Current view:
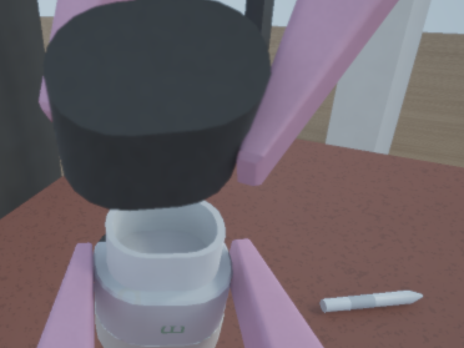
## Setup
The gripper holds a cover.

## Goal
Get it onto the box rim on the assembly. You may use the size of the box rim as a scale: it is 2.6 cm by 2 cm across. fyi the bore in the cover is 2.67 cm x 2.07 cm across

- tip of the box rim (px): (164, 224)
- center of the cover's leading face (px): (146, 147)
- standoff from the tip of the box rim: 23.9 mm
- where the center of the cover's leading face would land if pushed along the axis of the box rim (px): (142, 239)

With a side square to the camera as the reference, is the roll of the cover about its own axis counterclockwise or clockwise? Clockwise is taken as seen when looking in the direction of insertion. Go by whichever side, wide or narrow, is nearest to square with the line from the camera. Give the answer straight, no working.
counterclockwise

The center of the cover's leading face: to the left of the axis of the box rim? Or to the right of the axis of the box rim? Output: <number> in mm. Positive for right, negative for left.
-4.5

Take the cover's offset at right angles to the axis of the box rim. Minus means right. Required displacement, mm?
-4.5 mm

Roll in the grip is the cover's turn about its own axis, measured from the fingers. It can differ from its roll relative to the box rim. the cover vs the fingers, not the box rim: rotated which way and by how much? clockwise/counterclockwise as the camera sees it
counterclockwise, 30°

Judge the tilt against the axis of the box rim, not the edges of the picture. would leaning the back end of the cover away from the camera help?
yes

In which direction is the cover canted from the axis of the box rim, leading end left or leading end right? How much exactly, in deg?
2° left

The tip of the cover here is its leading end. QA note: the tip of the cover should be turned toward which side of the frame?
Right

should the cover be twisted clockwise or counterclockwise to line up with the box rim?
clockwise

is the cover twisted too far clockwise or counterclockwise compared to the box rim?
counterclockwise

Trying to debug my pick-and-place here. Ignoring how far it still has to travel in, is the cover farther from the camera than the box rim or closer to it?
Closer

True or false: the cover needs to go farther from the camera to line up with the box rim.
True
